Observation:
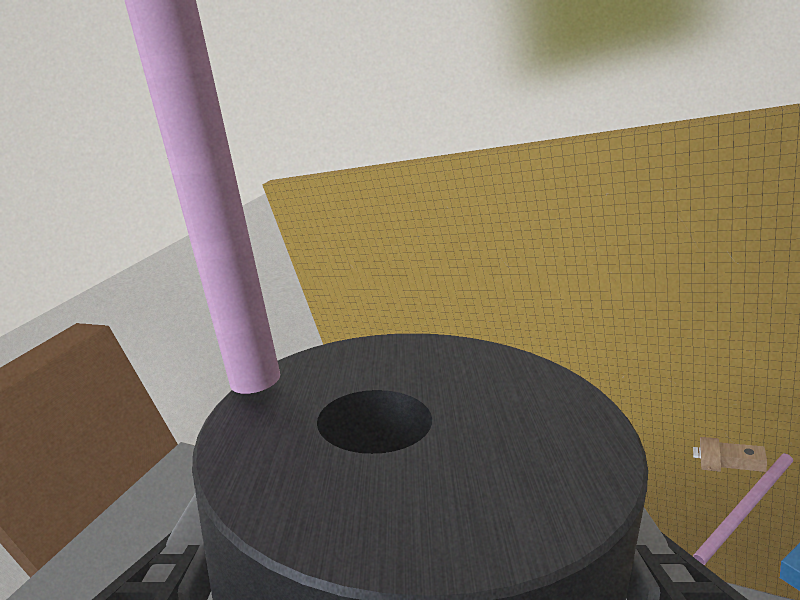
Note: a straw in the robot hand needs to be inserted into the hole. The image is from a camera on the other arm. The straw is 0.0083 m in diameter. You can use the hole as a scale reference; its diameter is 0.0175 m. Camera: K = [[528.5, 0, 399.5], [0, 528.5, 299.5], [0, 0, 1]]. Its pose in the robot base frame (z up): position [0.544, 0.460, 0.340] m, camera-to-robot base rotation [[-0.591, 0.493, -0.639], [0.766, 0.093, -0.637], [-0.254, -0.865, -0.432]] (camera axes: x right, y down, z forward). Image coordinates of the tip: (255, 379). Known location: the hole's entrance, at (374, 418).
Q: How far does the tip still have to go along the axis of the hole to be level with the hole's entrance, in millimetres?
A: 2 mm
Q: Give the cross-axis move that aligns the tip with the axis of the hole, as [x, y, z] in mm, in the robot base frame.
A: [-5.0, 21.4, -4.2]
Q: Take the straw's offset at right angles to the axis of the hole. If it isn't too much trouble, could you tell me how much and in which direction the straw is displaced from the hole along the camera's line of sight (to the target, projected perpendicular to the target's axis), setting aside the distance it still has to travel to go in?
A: 13 mm away from the camera
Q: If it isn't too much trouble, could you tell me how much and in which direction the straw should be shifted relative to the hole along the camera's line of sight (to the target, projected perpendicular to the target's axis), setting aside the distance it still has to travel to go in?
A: 13 mm toward the camera
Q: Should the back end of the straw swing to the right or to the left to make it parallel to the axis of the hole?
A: right
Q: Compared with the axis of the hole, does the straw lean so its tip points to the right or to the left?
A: right
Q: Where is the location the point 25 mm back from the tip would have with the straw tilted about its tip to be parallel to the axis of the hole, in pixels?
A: (240, 232)
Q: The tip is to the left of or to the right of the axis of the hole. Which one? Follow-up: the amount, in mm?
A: 18 mm left
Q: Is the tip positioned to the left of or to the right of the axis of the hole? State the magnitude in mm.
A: 18 mm left
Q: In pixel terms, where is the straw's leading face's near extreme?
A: (253, 392)
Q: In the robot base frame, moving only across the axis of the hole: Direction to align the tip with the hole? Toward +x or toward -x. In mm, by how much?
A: 5 mm -x
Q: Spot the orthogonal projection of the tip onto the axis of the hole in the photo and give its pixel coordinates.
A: (374, 408)
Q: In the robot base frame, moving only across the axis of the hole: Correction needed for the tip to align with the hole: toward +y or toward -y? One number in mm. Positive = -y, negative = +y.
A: -21
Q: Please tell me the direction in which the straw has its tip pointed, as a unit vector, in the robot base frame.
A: [0.13, -0.10, -0.99]
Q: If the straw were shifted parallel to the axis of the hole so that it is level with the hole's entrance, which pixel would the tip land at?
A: (256, 388)
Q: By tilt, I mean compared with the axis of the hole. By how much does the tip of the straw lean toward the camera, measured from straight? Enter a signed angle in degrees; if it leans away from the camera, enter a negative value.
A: -3.3°
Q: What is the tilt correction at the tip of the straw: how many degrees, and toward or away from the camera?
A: 3.3° toward the camera
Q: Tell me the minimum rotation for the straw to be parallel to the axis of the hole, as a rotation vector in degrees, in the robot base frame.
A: [-2, -7, 0]
